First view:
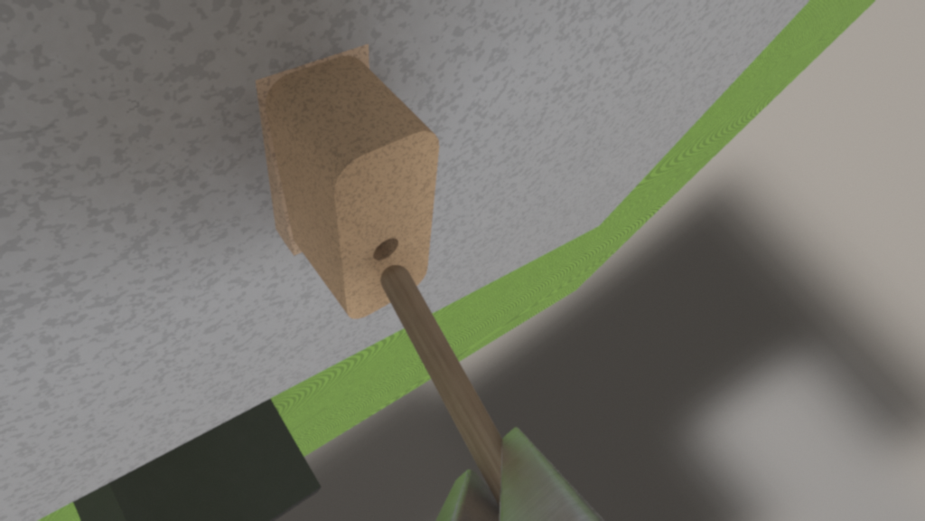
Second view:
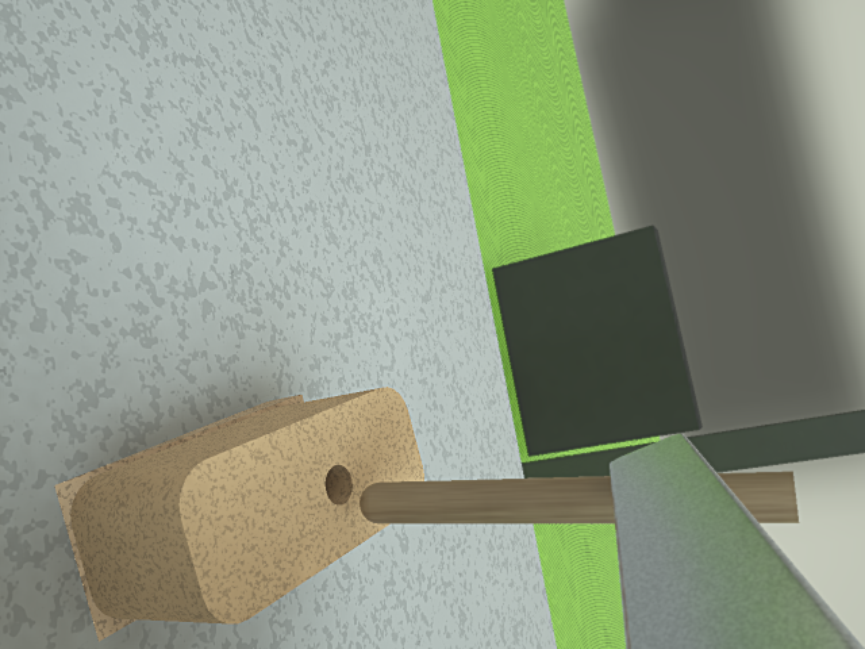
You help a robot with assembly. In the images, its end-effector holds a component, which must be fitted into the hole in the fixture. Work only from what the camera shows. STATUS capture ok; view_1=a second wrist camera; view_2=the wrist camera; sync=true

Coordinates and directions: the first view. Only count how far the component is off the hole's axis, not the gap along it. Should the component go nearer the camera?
No
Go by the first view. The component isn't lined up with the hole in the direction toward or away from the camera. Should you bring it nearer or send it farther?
Farther
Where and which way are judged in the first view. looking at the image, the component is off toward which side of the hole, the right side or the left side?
the left side
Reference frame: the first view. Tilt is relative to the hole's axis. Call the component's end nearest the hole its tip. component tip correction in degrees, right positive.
-10
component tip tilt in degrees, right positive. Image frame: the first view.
10
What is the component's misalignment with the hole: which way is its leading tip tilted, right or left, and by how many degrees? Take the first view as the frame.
Right, 10 degrees
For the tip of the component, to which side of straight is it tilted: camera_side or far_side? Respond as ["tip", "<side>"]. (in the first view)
["tip", "camera_side"]
